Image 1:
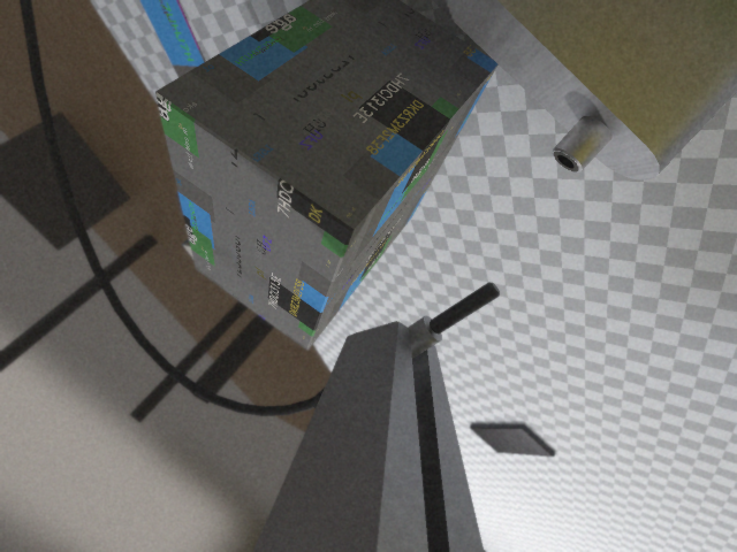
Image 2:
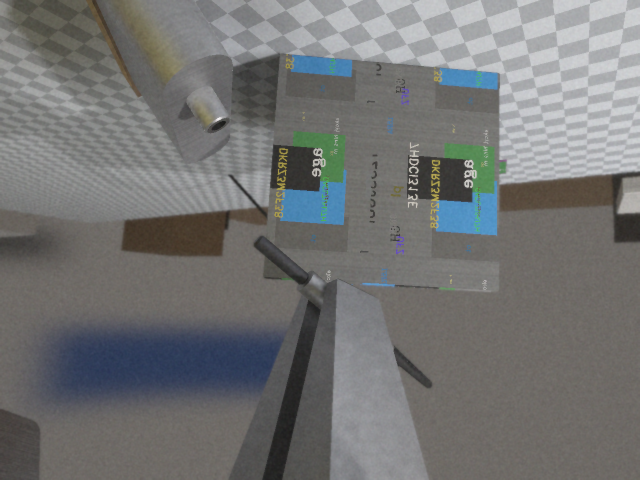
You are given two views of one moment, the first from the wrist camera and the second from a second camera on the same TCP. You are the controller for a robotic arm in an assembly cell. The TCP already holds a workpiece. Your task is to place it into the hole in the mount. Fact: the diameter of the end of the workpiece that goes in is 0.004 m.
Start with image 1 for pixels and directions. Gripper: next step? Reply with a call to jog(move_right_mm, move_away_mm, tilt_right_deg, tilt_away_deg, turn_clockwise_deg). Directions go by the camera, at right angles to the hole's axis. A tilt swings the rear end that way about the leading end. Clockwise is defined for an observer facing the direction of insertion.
jog(-7.8, 7.3, 14, -15, 0)
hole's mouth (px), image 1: (565, 161)
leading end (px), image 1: (496, 287)
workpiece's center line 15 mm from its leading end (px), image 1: (443, 321)
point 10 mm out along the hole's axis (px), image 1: (536, 193)
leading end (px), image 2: (256, 239)
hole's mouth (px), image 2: (218, 125)
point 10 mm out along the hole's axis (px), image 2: (237, 155)
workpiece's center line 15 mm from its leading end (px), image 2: (297, 273)
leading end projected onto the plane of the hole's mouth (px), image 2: (188, 133)
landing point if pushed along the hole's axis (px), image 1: (602, 173)
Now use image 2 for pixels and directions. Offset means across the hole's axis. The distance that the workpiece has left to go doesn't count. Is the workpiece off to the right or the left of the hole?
It's off to the left.
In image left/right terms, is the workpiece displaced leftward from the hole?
Yes
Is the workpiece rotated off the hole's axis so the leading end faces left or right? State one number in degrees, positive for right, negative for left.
-16
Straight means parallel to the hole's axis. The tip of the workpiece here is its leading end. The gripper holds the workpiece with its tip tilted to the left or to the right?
The tip is tilted to the left.
